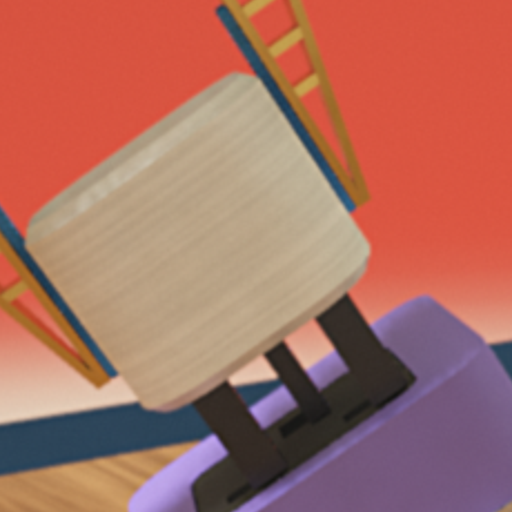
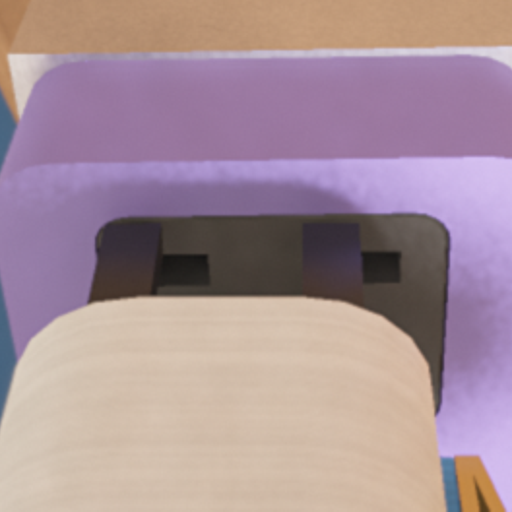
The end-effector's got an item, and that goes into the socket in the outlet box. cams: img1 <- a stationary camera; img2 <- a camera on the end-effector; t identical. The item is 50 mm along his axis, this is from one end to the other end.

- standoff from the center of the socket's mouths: 0.000 m
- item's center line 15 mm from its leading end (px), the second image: (228, 396)
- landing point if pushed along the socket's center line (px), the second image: (235, 294)
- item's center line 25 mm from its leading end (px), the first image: (232, 291)
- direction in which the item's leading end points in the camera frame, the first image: [0.55, 0.76, 0.35]
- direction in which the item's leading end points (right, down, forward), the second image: [0.00, -0.53, 0.85]
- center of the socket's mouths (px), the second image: (276, 329)
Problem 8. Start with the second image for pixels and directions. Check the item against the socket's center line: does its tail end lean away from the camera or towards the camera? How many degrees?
0°
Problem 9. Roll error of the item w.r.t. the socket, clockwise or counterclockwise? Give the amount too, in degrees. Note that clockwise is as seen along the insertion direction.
1° clockwise
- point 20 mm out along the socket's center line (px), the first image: (225, 331)
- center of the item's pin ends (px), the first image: (325, 423)
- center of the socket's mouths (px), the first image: (298, 434)
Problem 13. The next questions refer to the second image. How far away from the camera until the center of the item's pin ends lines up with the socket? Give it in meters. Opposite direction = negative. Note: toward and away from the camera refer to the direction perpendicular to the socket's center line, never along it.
0.005
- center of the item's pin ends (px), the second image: (235, 296)
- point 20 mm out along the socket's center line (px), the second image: (271, 467)
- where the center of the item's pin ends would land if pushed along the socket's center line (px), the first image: (326, 425)
